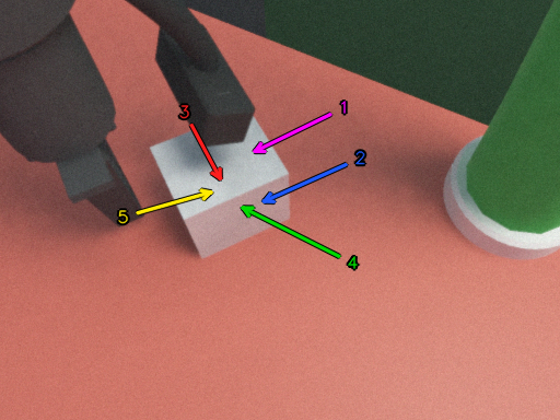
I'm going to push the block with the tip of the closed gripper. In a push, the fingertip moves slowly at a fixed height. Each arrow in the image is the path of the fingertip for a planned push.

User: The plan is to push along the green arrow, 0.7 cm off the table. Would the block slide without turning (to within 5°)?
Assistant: No.
